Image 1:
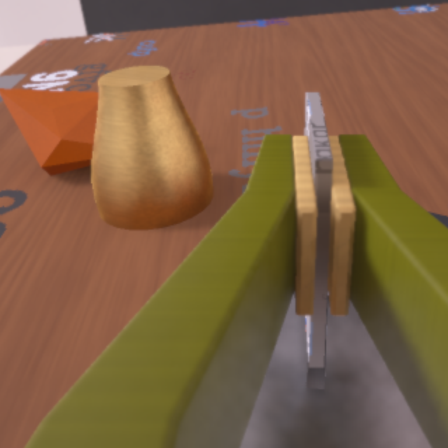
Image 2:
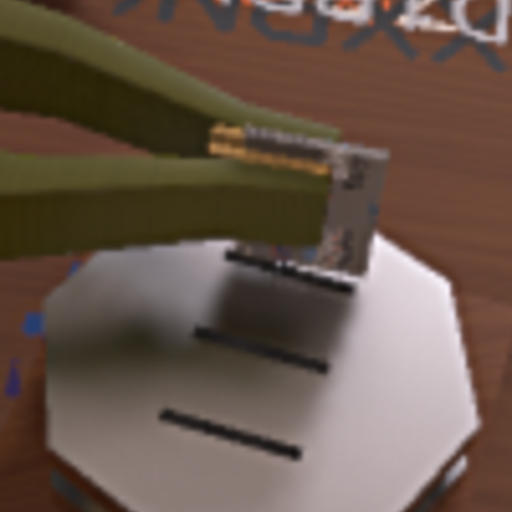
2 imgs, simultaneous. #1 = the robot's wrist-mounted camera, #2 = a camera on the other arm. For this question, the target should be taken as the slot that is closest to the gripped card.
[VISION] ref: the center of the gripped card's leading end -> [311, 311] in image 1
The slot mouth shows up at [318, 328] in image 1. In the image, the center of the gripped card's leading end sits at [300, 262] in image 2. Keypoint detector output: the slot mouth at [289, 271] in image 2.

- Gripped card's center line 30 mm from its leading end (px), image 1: [317, 134]
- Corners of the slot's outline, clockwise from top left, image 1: [313, 280], [328, 281], [324, 389], [305, 387]
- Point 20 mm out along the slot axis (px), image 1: [322, 217]
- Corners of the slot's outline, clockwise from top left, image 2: [226, 248], [357, 284], [354, 295], [221, 259]
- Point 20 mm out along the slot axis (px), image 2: [298, 200]
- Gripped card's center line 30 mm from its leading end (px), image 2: [315, 150]
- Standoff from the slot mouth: 2.0 mm
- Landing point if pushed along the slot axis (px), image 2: [299, 268]
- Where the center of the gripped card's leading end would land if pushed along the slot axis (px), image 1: [311, 321]
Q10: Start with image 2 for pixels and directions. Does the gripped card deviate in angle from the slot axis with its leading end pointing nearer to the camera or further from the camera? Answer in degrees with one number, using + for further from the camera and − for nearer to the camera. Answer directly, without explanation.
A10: 0
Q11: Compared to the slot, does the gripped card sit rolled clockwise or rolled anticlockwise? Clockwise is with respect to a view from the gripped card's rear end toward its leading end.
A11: Anticlockwise
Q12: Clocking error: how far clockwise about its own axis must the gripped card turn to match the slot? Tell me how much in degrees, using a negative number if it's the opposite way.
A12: 6
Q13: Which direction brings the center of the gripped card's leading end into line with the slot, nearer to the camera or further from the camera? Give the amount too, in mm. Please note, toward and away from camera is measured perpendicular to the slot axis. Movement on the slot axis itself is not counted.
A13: Nearer, 0.9 mm
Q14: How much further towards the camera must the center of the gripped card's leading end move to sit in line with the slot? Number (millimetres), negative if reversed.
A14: 0.9
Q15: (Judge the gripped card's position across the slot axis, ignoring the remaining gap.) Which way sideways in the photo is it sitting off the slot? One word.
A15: right
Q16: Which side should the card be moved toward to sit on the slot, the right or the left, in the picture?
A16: left
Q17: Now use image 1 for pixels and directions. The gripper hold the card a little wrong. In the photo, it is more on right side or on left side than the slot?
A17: Left side
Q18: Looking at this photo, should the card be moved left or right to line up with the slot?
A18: It should be moved right.
